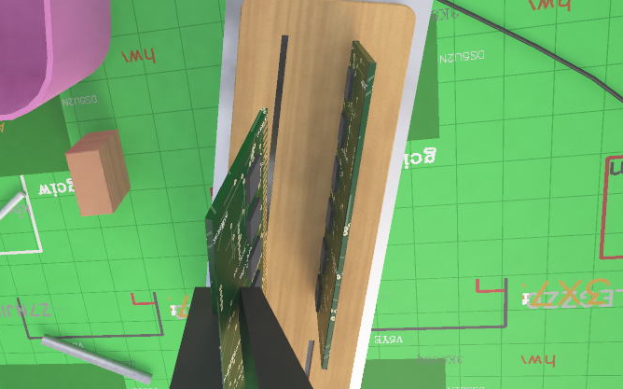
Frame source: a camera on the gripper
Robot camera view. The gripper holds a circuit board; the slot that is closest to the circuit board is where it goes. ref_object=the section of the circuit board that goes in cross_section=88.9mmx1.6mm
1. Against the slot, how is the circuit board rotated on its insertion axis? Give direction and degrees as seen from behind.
Anticlockwise 2°

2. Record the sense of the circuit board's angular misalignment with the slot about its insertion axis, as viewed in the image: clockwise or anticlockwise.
anticlockwise

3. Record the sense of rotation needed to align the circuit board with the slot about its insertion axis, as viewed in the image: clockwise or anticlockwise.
clockwise

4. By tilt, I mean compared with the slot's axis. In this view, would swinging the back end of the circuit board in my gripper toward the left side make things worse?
Yes

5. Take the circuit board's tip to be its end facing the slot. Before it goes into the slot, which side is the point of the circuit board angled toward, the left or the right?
It's angled toward the right.

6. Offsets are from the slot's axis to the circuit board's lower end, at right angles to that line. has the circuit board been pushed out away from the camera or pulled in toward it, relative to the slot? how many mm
pushed out away from the camera, 10.4 mm

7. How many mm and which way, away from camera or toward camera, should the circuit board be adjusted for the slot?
10.4 mm toward the camera.

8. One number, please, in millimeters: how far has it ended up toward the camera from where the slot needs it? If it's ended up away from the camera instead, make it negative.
-10.4 mm

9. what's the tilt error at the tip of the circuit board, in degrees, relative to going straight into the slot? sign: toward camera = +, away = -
+19°

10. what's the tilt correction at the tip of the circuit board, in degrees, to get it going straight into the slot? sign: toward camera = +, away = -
-19°
